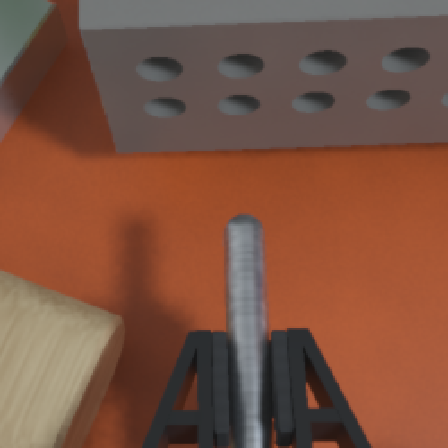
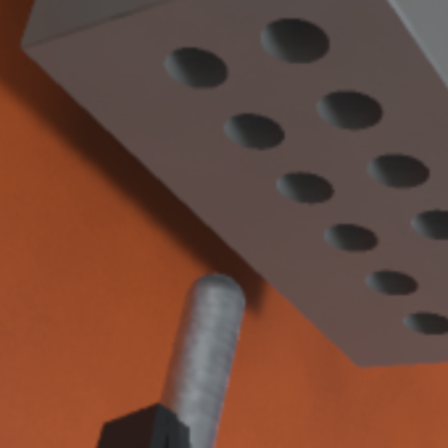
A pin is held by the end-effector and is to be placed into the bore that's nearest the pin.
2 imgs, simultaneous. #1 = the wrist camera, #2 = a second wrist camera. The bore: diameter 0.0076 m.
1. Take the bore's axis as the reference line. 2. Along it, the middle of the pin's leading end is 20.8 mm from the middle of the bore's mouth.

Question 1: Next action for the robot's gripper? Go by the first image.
It's lined up and straight, so push it straight in.
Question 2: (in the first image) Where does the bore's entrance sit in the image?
[238, 105]
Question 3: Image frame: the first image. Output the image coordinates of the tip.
[243, 215]
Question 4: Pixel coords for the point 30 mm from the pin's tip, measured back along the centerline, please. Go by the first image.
[250, 391]
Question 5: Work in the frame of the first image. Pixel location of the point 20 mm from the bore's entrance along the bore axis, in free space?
[242, 210]
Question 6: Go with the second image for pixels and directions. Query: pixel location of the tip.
[220, 277]
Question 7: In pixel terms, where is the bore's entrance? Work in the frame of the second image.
[254, 131]
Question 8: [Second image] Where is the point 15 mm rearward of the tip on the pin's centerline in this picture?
[193, 393]
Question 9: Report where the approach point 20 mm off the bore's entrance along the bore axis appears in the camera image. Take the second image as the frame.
[222, 271]
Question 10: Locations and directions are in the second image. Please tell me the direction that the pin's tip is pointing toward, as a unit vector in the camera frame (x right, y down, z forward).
[0.25, -0.89, 0.37]
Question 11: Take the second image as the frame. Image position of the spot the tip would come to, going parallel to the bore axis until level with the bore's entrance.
[253, 132]
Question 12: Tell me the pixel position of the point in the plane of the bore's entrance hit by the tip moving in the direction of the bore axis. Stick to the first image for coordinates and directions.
[239, 105]
